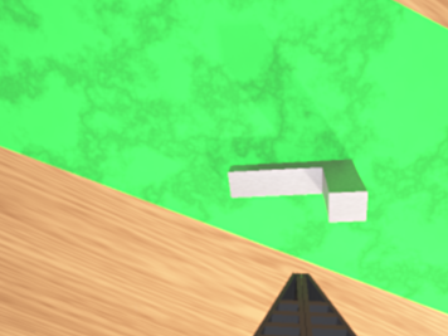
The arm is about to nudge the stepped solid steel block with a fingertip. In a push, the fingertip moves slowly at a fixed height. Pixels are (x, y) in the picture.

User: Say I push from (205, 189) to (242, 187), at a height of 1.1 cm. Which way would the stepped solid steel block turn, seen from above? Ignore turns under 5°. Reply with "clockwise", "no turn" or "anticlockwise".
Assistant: no turn
